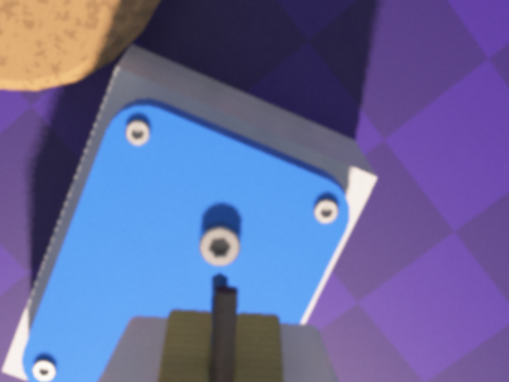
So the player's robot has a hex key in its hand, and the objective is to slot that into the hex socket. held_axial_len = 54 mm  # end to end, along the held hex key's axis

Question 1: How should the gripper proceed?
Turn the hex key 20° clockwise, as seen from its rear end. Then push it straight in.
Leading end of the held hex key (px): x=219, y=280
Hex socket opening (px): x=219, y=247
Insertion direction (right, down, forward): [0.00, -0.39, 0.92]
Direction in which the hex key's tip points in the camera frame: [0.00, -0.39, 0.92]
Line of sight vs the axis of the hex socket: 18°
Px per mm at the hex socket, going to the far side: 5.0
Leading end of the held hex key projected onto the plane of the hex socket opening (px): x=219, y=248
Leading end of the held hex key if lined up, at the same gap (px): x=219, y=280
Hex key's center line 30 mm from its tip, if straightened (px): x=219, y=352
